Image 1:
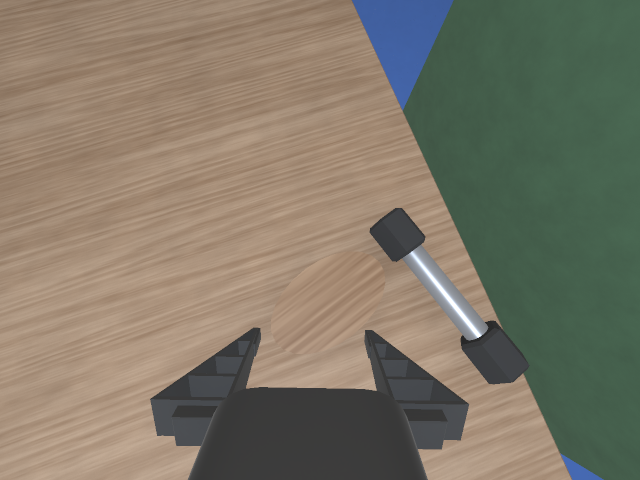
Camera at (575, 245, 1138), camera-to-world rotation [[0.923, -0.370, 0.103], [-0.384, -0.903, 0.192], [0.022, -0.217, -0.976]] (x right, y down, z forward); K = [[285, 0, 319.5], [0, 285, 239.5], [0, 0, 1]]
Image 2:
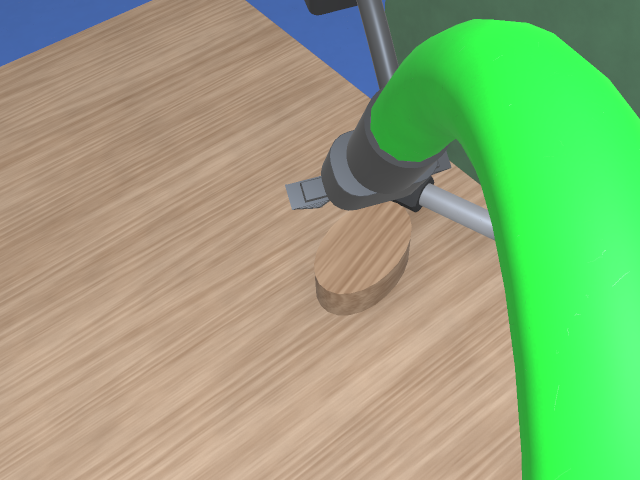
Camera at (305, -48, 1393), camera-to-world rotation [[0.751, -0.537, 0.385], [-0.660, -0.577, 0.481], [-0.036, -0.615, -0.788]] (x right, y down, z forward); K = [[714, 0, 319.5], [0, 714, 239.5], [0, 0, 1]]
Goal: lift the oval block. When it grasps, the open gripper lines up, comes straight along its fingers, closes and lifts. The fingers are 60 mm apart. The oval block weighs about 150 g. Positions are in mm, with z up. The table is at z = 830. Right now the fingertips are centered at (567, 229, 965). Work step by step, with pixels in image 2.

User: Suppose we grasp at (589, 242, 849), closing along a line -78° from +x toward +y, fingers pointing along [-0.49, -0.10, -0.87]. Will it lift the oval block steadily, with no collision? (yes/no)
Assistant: Open fingertips: (337, 240) and (389, 270)
Their height above the table: 19 mm
Way in: a finger hits the oval block at (343, 219).
Answer: no
